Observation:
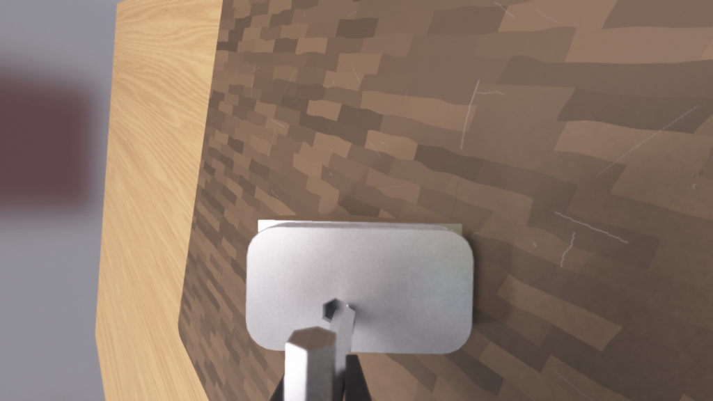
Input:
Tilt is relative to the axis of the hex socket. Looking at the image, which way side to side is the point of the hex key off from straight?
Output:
Right

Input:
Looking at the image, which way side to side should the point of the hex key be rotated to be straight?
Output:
Left

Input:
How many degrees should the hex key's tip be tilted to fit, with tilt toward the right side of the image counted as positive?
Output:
-3.8°

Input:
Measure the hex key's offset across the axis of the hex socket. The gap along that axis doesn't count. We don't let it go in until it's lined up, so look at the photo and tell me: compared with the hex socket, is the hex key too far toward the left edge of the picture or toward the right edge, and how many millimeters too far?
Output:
Toward the right edge, 3.9 mm

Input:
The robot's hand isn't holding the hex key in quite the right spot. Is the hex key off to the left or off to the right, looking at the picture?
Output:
It's off to the right.
